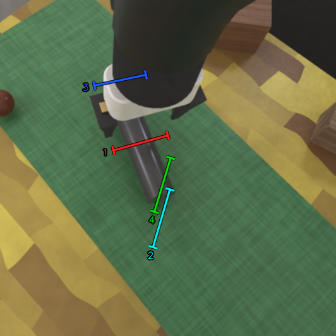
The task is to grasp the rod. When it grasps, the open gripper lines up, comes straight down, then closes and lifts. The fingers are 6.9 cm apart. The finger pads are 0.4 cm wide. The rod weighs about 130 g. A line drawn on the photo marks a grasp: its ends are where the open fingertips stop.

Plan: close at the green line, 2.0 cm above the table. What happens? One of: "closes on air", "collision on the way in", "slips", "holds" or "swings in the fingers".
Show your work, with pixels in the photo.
Open fingertips: (154, 211) and (170, 157)
Way in: clear.
The fingers overlap it by 1.5 cm from their tips.
They meet a corner or a slope.
That's too steep for friction to hold.
Answer: slips
